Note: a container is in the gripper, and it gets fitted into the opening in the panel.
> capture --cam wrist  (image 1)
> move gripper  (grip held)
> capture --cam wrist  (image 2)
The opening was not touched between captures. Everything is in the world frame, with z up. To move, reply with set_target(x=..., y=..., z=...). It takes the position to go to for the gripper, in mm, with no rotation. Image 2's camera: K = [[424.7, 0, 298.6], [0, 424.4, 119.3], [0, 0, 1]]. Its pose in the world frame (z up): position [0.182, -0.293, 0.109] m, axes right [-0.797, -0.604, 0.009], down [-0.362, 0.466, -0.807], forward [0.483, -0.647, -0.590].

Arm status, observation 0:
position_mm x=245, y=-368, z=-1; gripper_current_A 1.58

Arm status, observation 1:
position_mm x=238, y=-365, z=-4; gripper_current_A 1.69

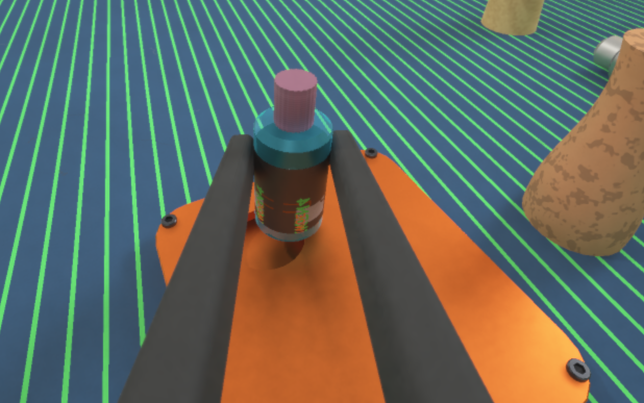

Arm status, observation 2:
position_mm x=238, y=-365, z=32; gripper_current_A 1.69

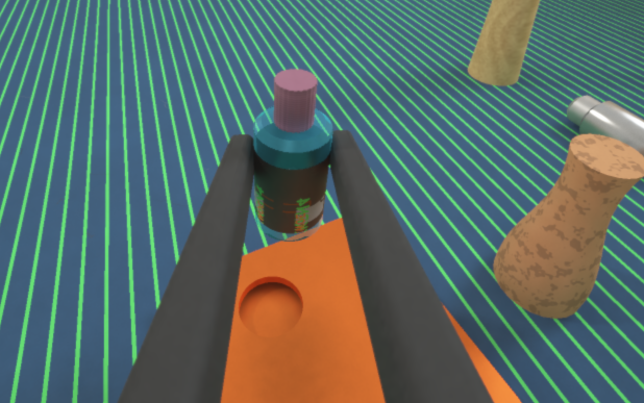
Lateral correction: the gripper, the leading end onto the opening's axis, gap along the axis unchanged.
set_target(x=240, y=-357, z=32)
